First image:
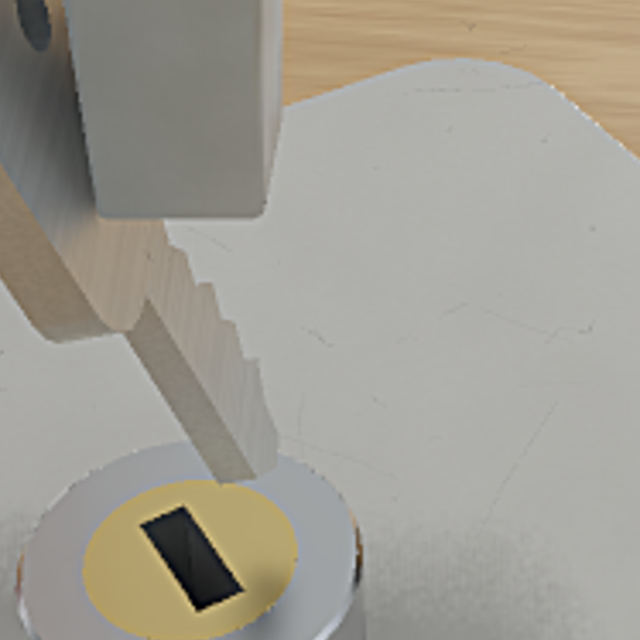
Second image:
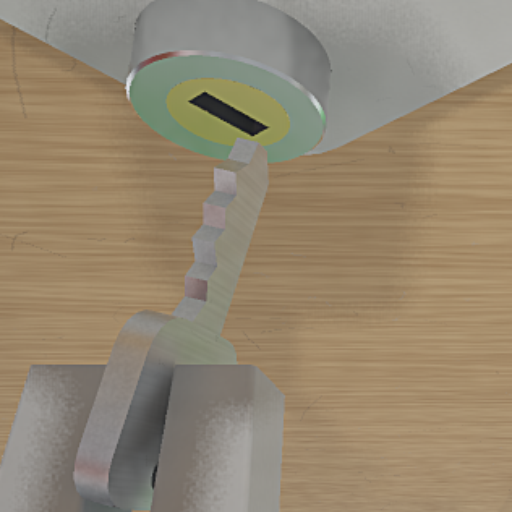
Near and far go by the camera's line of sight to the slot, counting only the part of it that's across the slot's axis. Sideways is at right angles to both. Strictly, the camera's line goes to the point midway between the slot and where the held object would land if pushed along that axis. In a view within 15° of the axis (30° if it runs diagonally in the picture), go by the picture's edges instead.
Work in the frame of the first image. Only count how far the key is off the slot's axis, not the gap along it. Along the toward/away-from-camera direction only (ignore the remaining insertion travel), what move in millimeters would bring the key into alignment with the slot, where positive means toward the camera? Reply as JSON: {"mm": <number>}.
{"mm": 2}
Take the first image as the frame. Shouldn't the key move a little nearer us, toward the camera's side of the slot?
Yes
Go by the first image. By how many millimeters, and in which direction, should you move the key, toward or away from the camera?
2 mm toward the camera
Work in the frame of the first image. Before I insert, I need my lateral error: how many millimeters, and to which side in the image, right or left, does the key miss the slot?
5 mm, right
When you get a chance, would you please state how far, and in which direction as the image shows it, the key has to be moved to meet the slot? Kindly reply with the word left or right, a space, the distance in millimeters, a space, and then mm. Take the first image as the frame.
left 5 mm
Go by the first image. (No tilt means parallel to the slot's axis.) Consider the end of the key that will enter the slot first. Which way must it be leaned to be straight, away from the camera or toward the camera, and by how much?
Toward the camera, 5°
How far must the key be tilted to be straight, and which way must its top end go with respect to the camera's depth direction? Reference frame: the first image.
5 degrees, top end away from the camera
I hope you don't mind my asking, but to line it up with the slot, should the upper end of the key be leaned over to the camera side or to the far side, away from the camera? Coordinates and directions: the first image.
Far side
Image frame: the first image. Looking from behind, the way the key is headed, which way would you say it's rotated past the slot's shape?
Clockwise.
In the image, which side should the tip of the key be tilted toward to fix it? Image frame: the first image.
Left
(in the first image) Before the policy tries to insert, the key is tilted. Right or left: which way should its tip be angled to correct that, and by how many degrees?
Left, 17 degrees
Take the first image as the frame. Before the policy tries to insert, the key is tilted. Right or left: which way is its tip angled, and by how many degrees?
Right, 17 degrees
